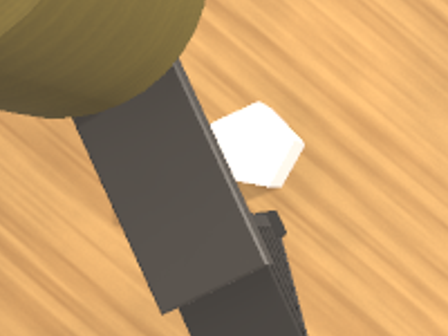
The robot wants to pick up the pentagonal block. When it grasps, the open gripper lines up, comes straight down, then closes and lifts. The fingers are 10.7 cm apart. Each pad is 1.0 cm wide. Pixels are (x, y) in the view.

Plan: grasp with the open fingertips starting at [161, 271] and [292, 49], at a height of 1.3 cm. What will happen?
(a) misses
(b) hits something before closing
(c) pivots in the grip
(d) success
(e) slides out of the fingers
d
